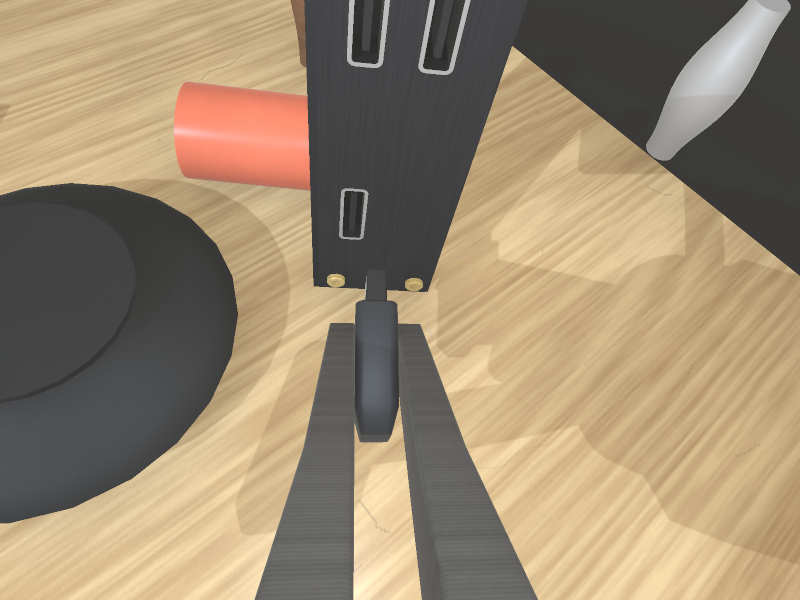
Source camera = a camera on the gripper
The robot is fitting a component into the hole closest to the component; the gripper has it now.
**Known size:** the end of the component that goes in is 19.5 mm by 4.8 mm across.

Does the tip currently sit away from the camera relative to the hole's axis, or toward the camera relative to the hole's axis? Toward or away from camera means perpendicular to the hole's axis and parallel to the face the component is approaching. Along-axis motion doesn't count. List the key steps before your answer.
Tip at (375, 284), hole at (352, 215)
Gap along the axis ≈ 18.4 mm
Pushed straight in, it lands at (375, 226)
Its miss has a component of 10.5 px away from the camera
Scale that way ≈ 2.27 px/mm
Offset = 10.5 / 2.27 = 4.6 mm
Final answer: Away
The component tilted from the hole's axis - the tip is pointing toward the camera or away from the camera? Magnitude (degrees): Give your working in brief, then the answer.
Tip at (375, 284)
30 mm back along its center line: (374, 400)
If it were straight, that would be at (373, 396)
The difference has a component of 5.4 px away from the camera
At about 1.38 px/mm, that's 5.4 / 1.38 = 3.9 mm
Its rear end leans asin(3.9 / 30) = 7° that way, so its tip points toward the camera
Final answer: Toward, 7 degrees
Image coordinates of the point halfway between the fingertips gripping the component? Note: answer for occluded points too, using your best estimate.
(374, 337)
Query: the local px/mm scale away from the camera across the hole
2.3
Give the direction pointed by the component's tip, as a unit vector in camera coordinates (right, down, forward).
[-0.02, -0.93, 0.37]
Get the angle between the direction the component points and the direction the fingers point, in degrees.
44 degrees
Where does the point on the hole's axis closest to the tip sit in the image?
(350, 274)
